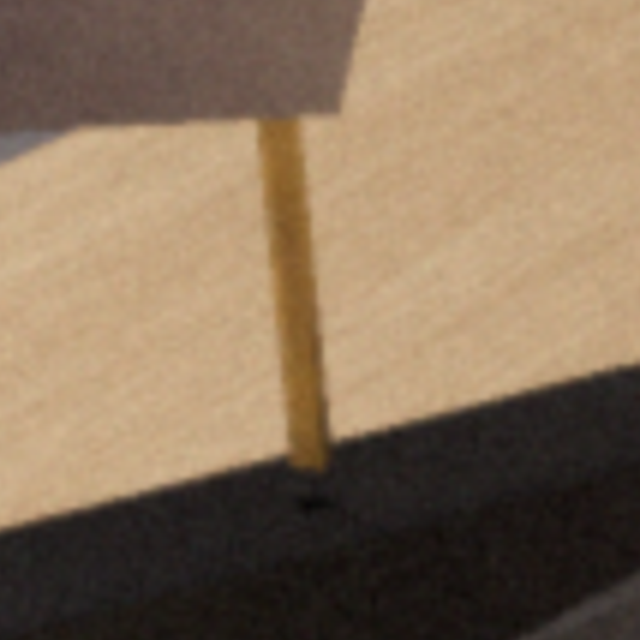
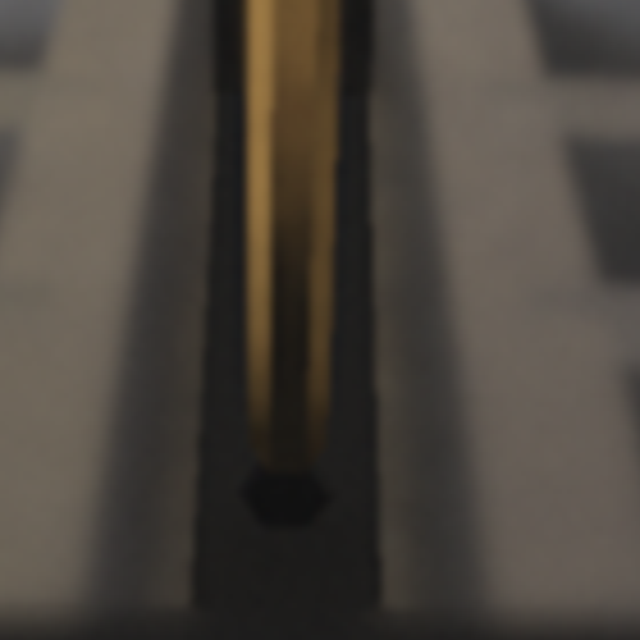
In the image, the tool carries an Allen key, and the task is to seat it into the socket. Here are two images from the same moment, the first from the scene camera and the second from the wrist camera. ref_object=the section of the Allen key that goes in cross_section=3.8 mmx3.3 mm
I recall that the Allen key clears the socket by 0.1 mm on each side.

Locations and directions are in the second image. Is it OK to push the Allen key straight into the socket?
Yes. It's lined up and straight, so push it straight in.
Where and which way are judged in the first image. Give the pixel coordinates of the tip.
[312, 463]
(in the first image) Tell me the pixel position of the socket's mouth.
[315, 501]
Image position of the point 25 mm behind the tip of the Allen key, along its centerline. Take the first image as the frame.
[285, 190]
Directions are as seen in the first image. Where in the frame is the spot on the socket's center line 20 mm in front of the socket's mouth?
[294, 286]
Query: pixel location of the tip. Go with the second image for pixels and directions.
[288, 447]
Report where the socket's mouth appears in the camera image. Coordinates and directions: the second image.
[287, 491]
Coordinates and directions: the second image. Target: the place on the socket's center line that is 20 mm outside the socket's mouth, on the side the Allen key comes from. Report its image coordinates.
[290, 225]
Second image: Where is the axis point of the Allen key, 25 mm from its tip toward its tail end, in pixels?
[293, 94]
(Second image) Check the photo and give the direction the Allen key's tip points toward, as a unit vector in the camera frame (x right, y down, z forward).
[-0.02, 0.77, 0.63]
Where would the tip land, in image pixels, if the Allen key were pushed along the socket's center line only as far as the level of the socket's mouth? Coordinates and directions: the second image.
[287, 491]
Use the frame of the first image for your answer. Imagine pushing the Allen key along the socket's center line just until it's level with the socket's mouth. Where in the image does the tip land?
[315, 501]
